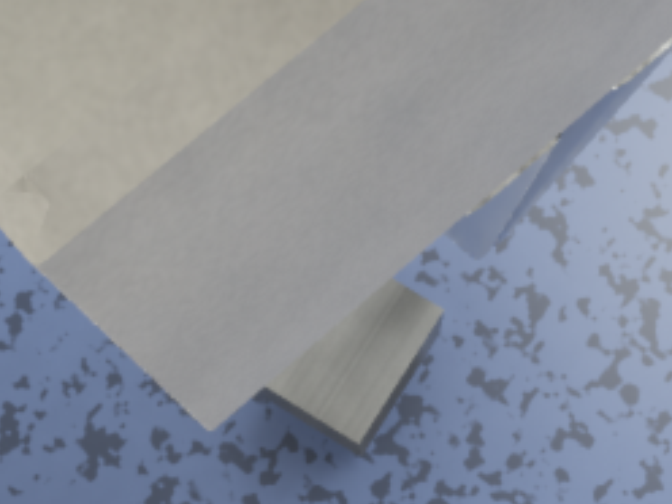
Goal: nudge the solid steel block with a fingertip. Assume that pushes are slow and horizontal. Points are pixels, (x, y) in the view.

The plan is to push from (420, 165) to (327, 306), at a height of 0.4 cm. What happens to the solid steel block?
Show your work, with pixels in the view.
In the view, it goes mostly down.
The center of mass is at (353, 356). Projected to the push's height, it's at (354, 362).
The push's line passes left of the center of mass.
Pushing down, left of the center of mass, turns it counterclockwise.
Answer: It slides, and turns counterclockwise by about 25° (seen from above).
